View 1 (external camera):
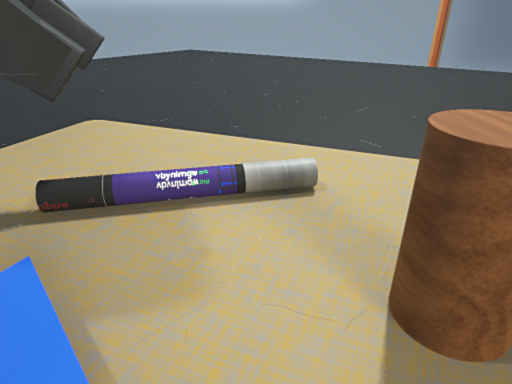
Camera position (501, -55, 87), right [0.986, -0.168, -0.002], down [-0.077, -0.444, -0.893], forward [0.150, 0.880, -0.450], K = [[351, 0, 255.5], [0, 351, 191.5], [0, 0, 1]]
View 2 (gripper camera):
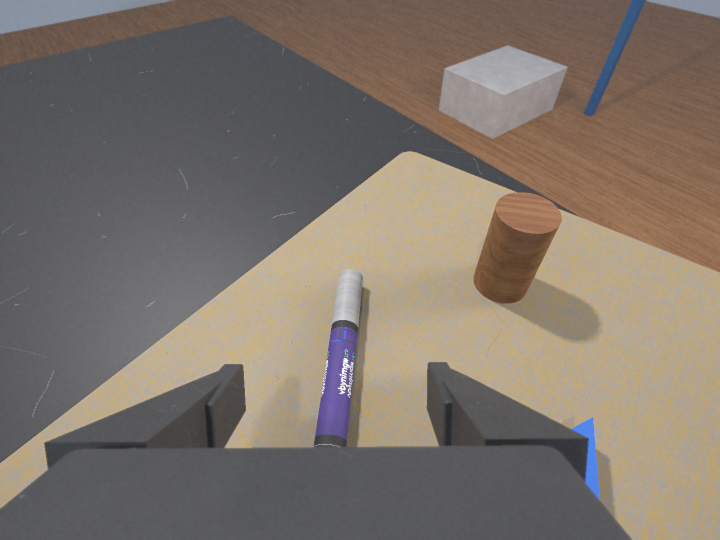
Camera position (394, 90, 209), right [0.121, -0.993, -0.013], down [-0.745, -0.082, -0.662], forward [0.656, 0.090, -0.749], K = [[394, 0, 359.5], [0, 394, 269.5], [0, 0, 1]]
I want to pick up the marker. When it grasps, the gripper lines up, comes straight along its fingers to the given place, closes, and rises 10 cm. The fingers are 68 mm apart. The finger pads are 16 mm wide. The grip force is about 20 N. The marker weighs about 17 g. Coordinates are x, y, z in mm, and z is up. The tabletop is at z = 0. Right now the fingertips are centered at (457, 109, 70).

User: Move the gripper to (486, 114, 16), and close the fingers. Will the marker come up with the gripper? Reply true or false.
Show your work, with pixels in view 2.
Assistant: Open fingertips: (275, 378) and (404, 377)
Their height above the table: 16 mm
Way in: clear.
The fingers overlap it by 9 mm from their tips.
Width at the pads: 14 mm
Once gripped, the pads press on it about 15° from head-on.
Weight: about 17 g
Center of mass: (339, 372)
The pads can hold that.
Answer: true
